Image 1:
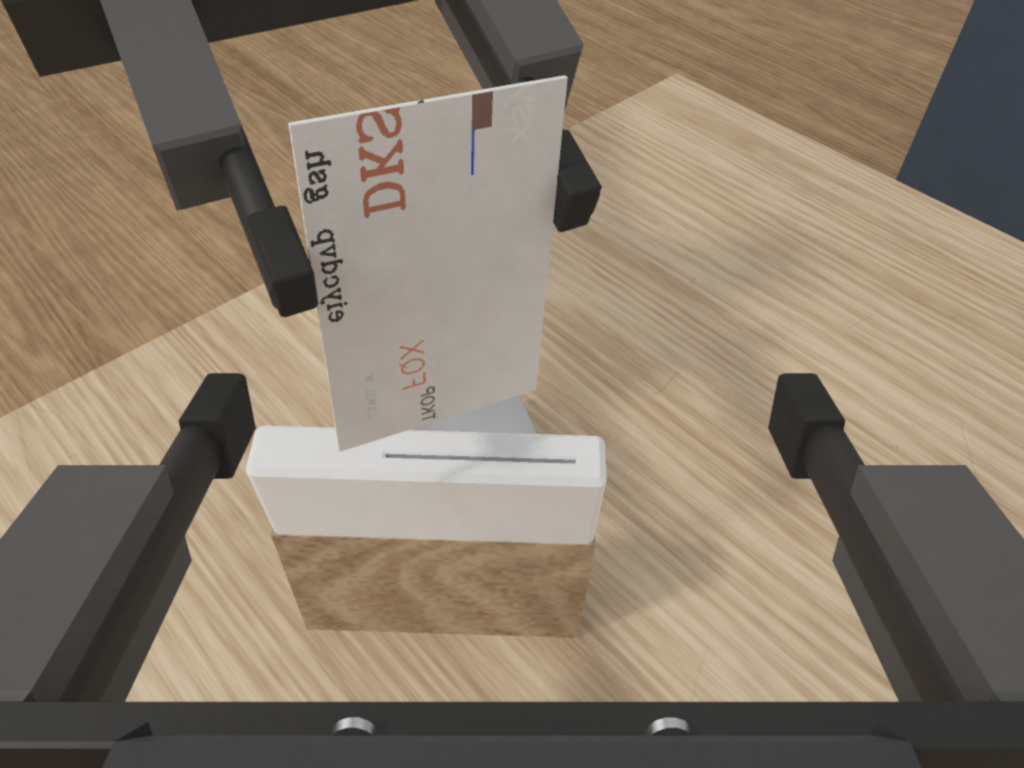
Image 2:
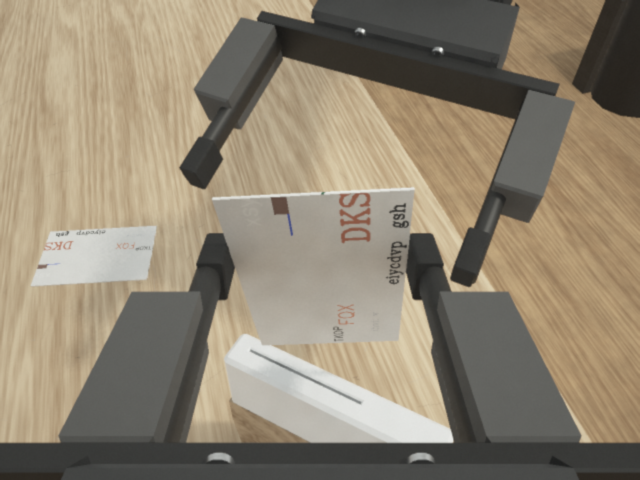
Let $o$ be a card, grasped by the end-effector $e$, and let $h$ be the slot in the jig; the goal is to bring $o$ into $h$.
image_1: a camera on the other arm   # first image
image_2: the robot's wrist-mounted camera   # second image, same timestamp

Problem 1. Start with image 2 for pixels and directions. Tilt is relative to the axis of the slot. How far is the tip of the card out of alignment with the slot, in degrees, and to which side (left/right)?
5 degrees, right

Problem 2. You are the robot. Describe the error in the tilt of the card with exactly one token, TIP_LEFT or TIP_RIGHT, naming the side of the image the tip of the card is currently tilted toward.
TIP_RIGHT

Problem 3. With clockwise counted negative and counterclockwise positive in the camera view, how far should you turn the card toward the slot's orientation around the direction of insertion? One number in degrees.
-27°

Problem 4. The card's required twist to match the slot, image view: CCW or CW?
CW

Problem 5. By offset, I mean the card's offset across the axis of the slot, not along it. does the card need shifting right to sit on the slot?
no

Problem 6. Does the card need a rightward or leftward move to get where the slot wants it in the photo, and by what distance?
Leftward, 10 mm

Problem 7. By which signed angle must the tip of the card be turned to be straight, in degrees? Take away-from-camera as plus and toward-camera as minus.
-7°
